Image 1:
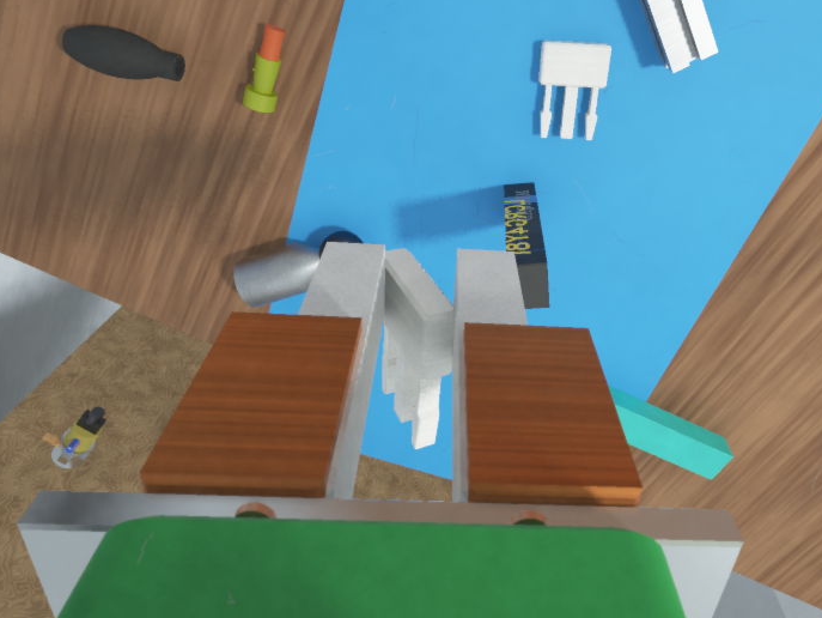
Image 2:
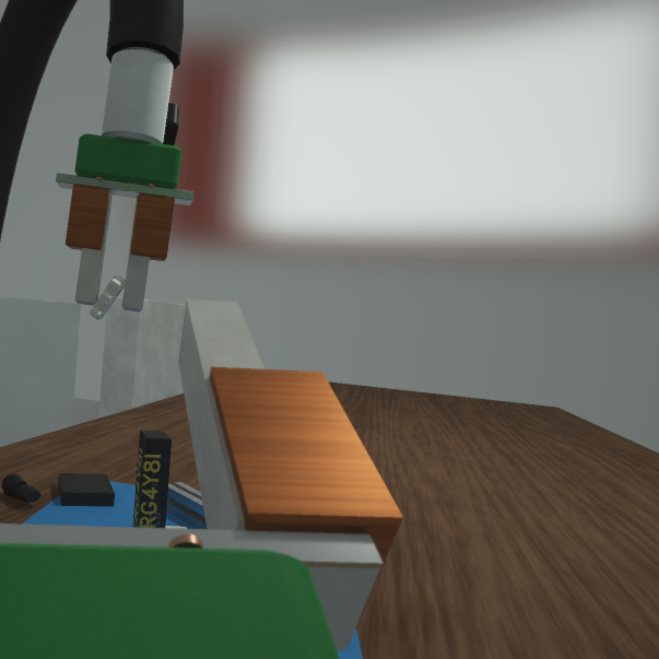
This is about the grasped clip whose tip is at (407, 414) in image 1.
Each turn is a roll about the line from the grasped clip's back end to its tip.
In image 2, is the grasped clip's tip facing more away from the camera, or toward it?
Toward

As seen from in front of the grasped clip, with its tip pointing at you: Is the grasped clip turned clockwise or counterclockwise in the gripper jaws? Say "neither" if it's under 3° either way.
Clockwise

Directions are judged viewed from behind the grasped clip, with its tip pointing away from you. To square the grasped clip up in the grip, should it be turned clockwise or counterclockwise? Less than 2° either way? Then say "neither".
Clockwise

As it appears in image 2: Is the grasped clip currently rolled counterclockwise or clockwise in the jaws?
Clockwise
